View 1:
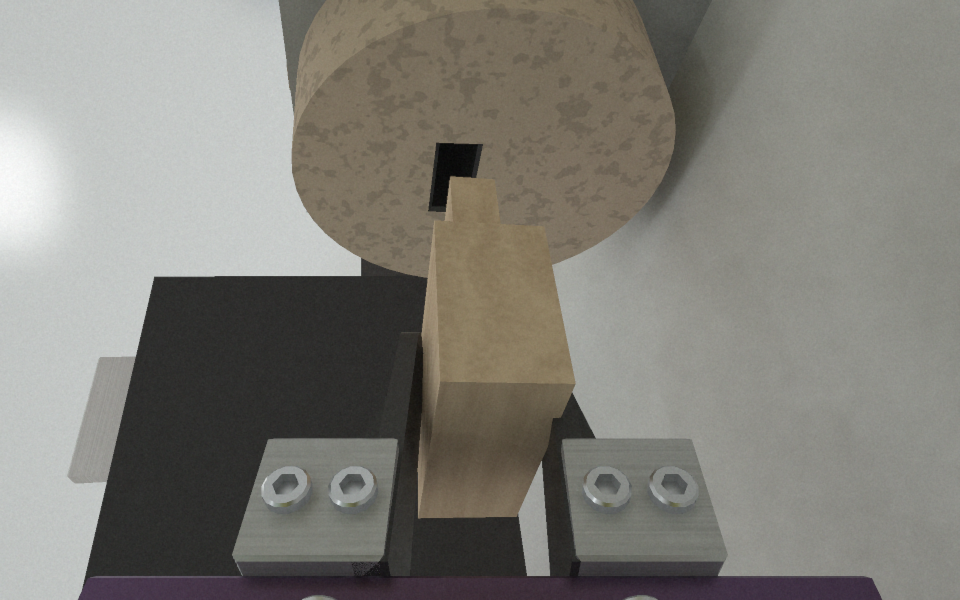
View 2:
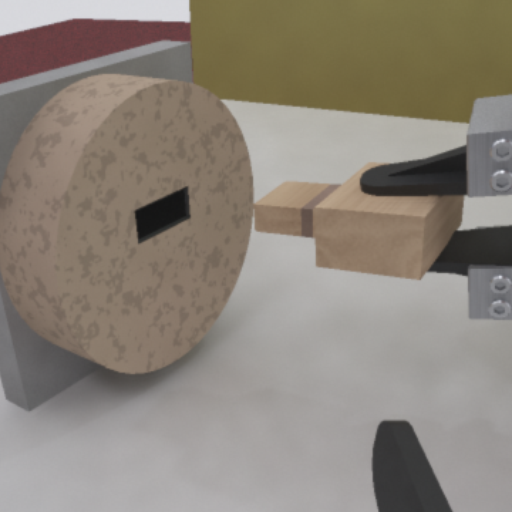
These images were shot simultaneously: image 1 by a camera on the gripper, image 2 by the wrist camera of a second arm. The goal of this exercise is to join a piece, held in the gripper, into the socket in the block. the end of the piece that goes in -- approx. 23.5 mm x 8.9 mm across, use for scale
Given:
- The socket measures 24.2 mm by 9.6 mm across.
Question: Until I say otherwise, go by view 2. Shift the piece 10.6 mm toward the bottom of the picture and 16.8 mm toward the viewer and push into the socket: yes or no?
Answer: No. Tilt the piece's back end 7° toward the bottom of the picture and 7° toward the viewer, pivoting on its tip. Then make that move, and guide it straight in.

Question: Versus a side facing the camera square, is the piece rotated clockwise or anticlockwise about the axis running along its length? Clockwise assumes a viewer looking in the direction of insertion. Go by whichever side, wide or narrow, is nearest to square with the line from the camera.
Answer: anticlockwise

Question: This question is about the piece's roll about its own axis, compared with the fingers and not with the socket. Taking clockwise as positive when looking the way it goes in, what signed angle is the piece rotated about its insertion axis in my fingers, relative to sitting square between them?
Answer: 8°

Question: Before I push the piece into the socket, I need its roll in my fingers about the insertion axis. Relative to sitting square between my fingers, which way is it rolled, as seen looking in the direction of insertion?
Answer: Clockwise
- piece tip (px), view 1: (465, 219)
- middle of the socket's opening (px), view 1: (453, 179)
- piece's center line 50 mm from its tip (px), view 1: (482, 430)
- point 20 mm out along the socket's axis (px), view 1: (460, 241)
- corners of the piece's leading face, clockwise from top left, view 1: (450, 176), (492, 179), (477, 257), (440, 256)
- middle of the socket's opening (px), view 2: (163, 214)
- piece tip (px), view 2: (269, 205)
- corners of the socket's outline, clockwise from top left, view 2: (136, 212), (186, 189), (188, 216), (140, 240)
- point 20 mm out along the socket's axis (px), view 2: (210, 226)
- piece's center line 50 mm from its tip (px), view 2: (425, 219)
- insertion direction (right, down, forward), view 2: [-0.76, -0.32, 0.57]
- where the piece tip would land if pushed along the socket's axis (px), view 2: (201, 190)
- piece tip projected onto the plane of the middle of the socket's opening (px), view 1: (454, 122)
